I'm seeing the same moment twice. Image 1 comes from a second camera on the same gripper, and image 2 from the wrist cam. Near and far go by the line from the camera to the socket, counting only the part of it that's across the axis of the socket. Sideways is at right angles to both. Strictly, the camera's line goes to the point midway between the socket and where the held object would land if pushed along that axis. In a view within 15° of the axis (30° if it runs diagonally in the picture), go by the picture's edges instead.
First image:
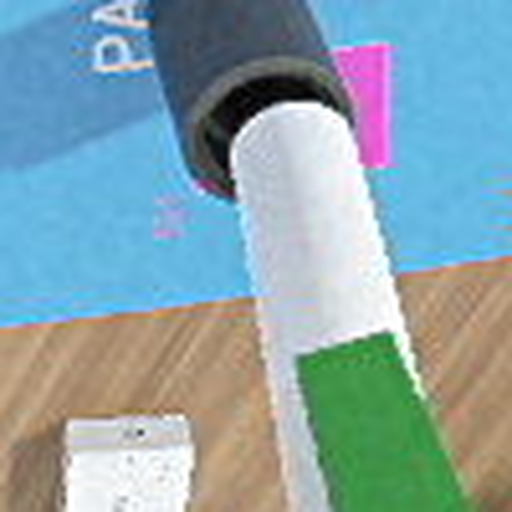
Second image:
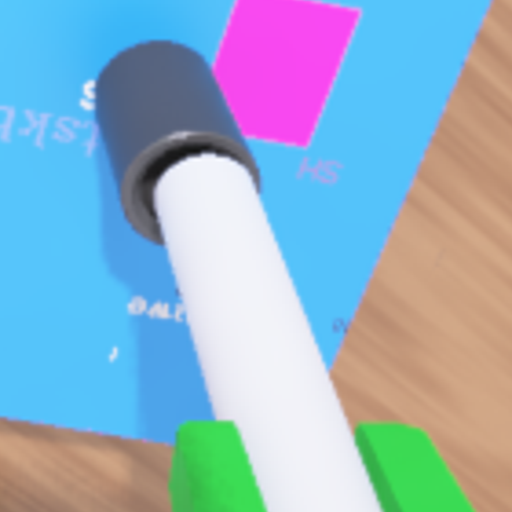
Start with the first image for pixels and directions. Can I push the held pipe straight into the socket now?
No. Tilt the held pipe's back end 5 deg right, pivoting on its leading end. Shift the held pipe 1.7 mm left and 1.0 mm toward the camera. Then push it straight in.
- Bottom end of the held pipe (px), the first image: (292, 152)
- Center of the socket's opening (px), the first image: (269, 135)
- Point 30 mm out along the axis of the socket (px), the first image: (332, 314)
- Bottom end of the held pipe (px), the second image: (203, 195)
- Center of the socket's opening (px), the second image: (191, 193)
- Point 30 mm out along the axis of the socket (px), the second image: (247, 342)
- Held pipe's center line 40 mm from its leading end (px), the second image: (284, 434)
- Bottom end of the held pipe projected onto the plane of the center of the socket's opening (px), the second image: (198, 182)
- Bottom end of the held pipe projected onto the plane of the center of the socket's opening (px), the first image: (286, 137)
